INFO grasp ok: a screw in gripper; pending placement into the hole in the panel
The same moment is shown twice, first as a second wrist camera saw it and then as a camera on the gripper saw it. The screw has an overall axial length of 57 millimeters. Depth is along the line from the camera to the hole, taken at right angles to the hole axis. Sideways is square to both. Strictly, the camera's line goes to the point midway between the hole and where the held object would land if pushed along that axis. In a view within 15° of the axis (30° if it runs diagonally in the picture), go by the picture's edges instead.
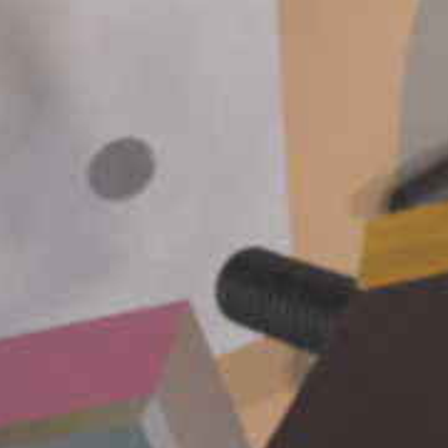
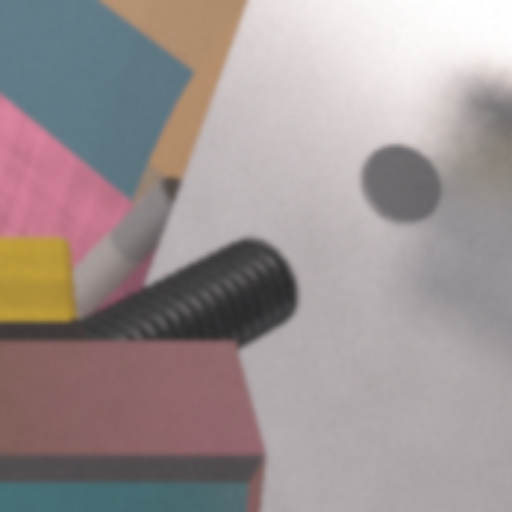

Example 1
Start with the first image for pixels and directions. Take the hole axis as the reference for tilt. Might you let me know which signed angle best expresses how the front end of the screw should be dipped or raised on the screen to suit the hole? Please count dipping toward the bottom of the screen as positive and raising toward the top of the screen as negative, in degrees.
-14°

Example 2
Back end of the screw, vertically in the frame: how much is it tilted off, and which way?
14°, up
